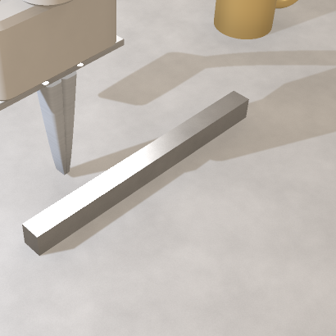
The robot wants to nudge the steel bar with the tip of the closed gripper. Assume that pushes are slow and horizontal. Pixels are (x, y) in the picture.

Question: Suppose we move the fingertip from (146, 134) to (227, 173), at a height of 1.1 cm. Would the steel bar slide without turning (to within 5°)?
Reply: No
